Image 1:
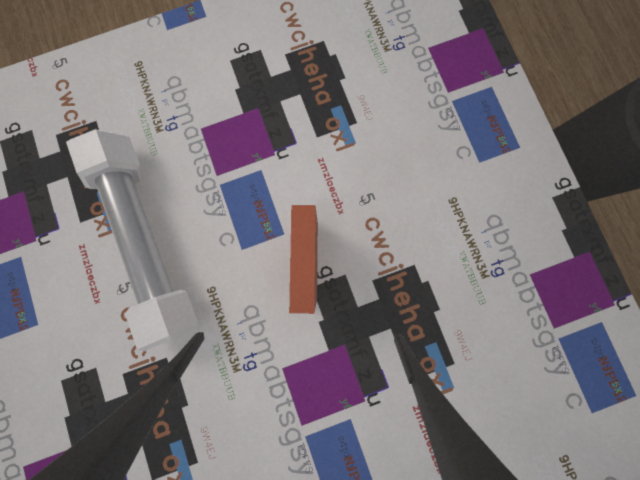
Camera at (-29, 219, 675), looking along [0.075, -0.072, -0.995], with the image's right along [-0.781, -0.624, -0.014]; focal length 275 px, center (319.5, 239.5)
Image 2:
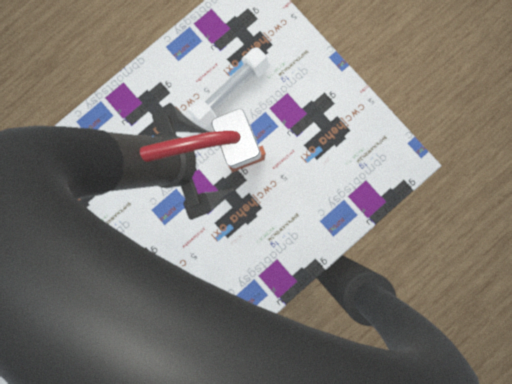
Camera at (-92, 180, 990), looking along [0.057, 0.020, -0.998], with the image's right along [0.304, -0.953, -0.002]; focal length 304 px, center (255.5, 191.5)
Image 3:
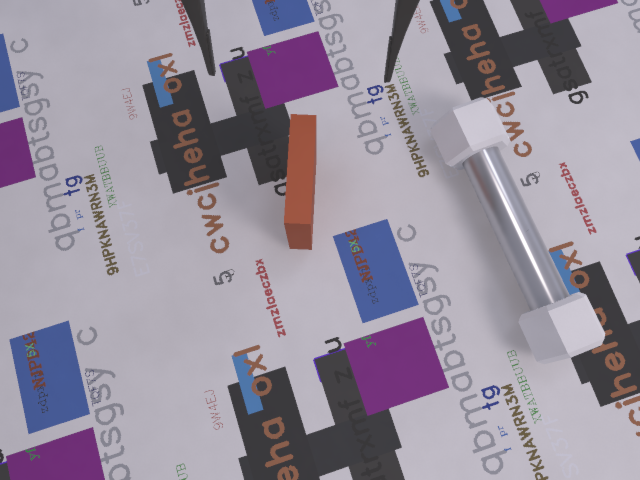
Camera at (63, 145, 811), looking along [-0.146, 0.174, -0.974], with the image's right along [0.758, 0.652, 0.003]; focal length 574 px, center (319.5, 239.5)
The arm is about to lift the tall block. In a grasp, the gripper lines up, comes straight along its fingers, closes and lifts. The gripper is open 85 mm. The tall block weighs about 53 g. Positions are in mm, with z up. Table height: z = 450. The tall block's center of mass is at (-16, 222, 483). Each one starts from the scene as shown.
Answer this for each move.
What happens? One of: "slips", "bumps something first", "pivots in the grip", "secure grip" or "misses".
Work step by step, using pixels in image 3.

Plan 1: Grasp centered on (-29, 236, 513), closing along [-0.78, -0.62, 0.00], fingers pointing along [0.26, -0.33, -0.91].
Open fingertips: (223, 132) and (376, 139)
Their height above the table: 63 mm
Way in: clear.
The fingers overlap it by 3 mm from their tips.
Width at the pads: 13 mm
Once gripped, the pads press on it head-on.
Weight: about 53 g
Center of mass: (302, 186)
The pads can hold that.
Answer: secure grip

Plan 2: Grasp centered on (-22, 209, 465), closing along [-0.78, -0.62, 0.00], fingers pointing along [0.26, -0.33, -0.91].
Open fingertips: (215, 201) and (350, 207)
Their height above the table: 15 mm
Way in: clear.
The fingers overlap it by 56 mm from their tips.
Width at the pads: 14 mm
Once gripped, the pads press on it head-on.
Weight: about 53 g
Center of mass: (302, 186)
The pads can hold that.
Answer: secure grip

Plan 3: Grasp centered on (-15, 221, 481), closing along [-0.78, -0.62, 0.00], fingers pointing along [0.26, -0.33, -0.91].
Open fingertips: (231, 187) and (372, 192)
Their height above the table: 31 mm
Way in: clear.
The fingers overlap it by 39 mm from their tips.
Width at the pads: 14 mm
Once gripped, the pads press on it head-on.
Weight: about 53 g
Center of mass: (302, 186)
The pads can hold that.
Answer: secure grip

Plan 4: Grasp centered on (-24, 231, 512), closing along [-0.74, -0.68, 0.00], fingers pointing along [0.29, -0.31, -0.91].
Open fingertips: (224, 151) and (377, 147)
Their height above the table: 62 mm
Way in: clear.
The fingers overlap it by 5 mm from their tips.
Width at the pads: 14 mm
Once gripped, the pads press on it head-on.
Weight: about 53 g
Center of mass: (302, 186)
The pads can hold that.
Answer: secure grip

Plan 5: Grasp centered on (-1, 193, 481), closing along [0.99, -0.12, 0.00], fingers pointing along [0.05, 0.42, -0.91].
Open fingertips: (241, 188) and (337, 291)
Their height above the table: 31 mm
Way in: clear.
The fingers overlap it by 4 mm from their tips.
They meet a corner or a slope.
That's too steep for friction to hold.
Answer: slips
